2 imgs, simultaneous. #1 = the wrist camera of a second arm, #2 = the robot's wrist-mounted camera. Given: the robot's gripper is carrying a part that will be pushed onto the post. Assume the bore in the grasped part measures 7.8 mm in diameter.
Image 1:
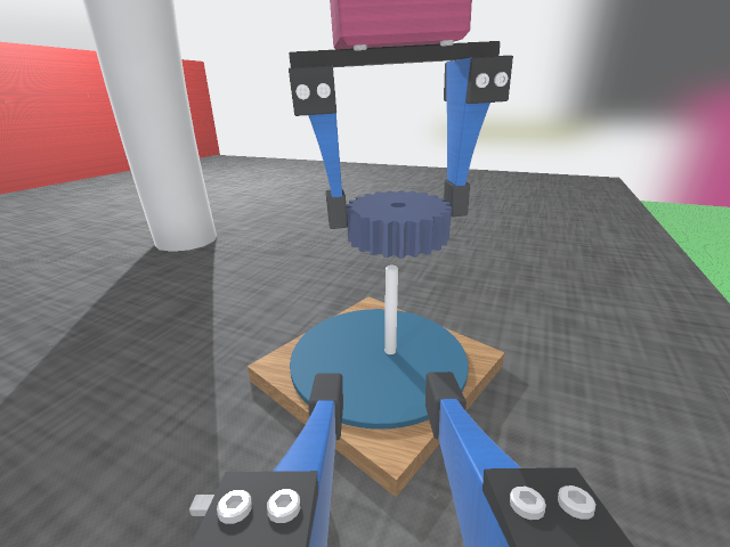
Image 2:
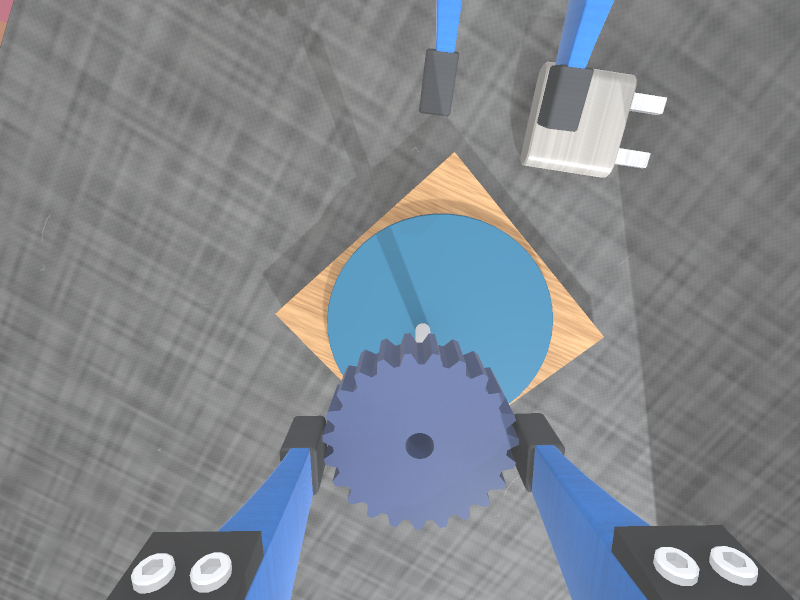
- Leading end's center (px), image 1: [397, 236]
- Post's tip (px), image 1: [391, 267]
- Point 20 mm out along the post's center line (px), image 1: [392, 232]
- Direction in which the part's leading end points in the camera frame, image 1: [0.02, 0.88, 0.48]
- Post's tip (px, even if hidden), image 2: [426, 386]
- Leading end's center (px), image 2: [418, 414]
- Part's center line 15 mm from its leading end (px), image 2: [419, 441]
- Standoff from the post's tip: 17.4 mm
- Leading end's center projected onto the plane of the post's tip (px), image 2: [417, 388]
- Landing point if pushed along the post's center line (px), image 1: [396, 266]
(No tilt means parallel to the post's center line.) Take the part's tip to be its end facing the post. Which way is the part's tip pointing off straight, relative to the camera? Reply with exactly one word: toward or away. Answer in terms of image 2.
away
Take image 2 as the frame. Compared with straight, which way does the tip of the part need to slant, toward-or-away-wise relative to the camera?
Toward the camera
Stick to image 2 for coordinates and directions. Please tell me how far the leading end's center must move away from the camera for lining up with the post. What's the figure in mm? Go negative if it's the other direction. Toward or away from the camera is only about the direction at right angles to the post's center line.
-0.4
